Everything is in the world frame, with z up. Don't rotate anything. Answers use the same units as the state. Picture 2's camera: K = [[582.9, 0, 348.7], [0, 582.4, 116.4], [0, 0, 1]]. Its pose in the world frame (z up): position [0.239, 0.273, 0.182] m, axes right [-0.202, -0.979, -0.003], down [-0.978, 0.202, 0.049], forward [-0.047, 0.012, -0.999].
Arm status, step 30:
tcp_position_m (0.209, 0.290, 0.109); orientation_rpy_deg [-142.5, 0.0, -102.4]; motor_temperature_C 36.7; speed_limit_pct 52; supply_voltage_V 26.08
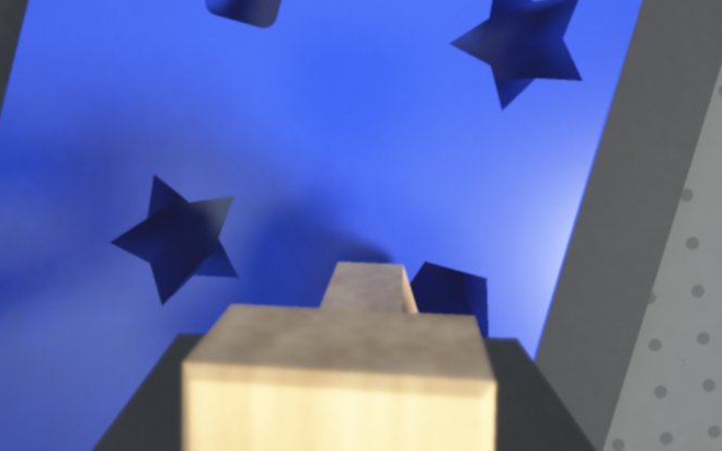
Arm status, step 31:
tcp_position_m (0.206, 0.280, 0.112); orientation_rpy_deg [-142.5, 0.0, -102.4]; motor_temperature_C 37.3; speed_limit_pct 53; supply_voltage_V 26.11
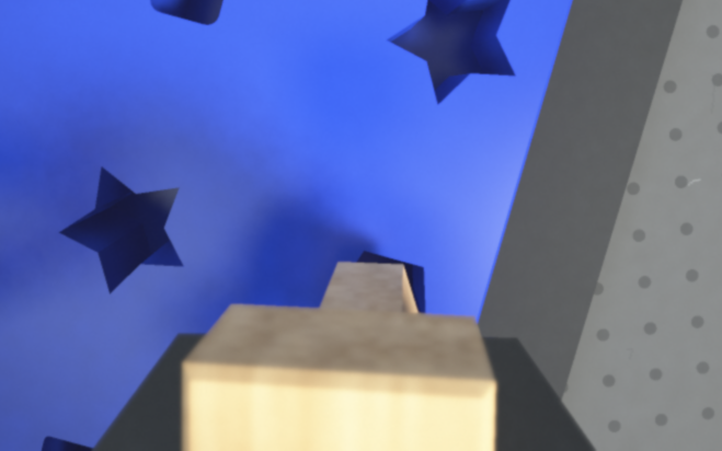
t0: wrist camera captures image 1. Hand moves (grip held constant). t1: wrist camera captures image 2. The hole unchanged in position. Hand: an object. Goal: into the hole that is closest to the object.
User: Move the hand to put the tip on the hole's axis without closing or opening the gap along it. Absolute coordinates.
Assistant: (0.205, 0.278, 0.112)
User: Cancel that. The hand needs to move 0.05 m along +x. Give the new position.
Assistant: (0.256, 0.280, 0.112)
